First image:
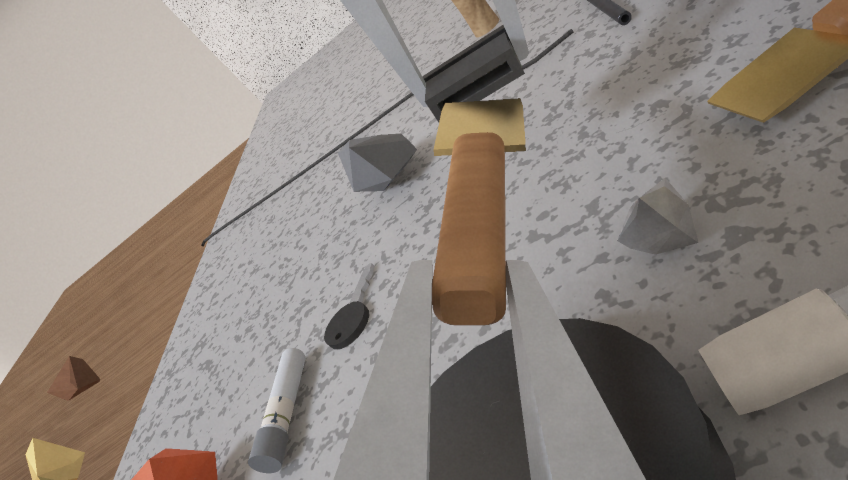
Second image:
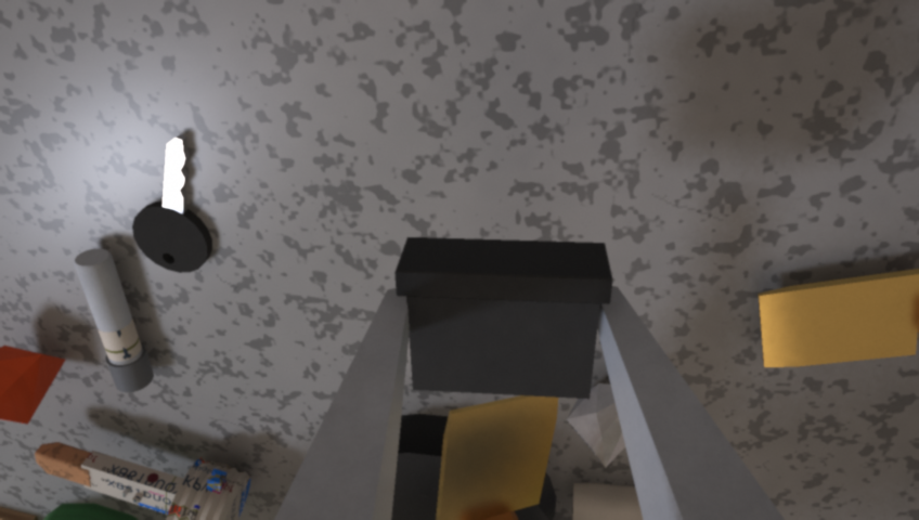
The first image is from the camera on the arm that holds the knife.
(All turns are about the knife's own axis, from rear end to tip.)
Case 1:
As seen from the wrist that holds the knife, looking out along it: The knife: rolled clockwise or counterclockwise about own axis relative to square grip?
counterclockwise
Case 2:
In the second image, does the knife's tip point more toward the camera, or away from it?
toward
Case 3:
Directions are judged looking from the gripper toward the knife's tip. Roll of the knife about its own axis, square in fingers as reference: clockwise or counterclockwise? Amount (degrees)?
counterclockwise, 6 deg
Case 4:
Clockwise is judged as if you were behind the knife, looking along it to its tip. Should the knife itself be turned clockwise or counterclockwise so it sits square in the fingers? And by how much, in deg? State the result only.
clockwise, 6 deg
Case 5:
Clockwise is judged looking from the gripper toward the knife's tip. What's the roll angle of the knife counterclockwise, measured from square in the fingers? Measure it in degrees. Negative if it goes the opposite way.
6
